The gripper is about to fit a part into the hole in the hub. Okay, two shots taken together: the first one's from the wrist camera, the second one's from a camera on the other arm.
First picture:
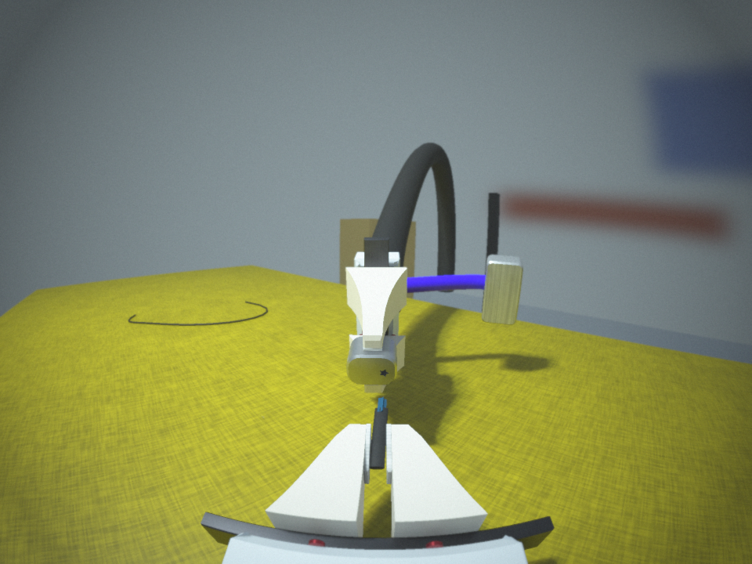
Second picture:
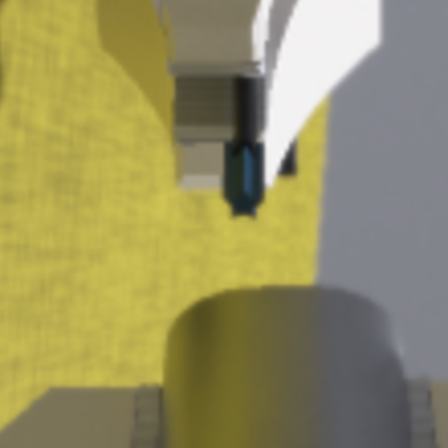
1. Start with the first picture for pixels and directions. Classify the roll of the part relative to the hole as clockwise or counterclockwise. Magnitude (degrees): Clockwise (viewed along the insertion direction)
Can't tell exactly from this view: somewhere between 16° clockwise and 13° counterclockwise. A closer look or another angle would help.
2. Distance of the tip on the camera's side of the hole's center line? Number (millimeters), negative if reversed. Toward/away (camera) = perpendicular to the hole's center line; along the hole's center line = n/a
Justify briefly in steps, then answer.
The first picture: tip at [382, 399], hole at [383, 373]
The second picture: tip at [243, 206], hole at [274, 334]
Let g be the gap along the axis, d the offset away from the first picture's camera, and s the offset to the right in the first picture
s ≈ -0.3 mm
In the first picture it looks 13.2 mm out along the axis: 0.6 g + 0.8 d = 13.2
In the second picture it looks -2.9 mm across the axis (right is positive): -1.0 d - 0.05 s = -2.9
Solving: g = 18.1 mm, d = 2.9 mm
Final answer: -2.9
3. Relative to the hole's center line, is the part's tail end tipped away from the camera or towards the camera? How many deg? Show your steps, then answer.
Tip at [382, 399]
30 mm back along its center line: [378, 446]
If it were straight, that would be at [380, 446]
The difference has a component of 0.2 px away from the camera
At about 1.47 px/mm, that's 0.2 / 1.47 = 0.1 mm
Its tail end leans asin(0.1 / 30) = 0° that way
Final answer: 0°
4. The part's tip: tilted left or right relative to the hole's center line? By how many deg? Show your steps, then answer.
Tip at [382, 399]
30 mm back along its center line: [378, 446]
If it were straight, that would be at [380, 446]
The difference has a component of 2.0 px left
At about 2.44 px/mm, that's 2.0 / 2.44 = 0.8 mm
Its tail end leans asin(0.8 / 30) = 2° that way, so its tip points right
Final answer: right, 2°
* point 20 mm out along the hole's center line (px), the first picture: [383, 397]
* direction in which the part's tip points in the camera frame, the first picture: [0.07, -0.35, 0.94]
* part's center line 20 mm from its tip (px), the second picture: [246, 89]
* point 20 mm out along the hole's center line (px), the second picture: [274, 190]
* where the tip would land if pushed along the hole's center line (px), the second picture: [240, 338]
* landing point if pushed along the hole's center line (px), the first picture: [383, 377]
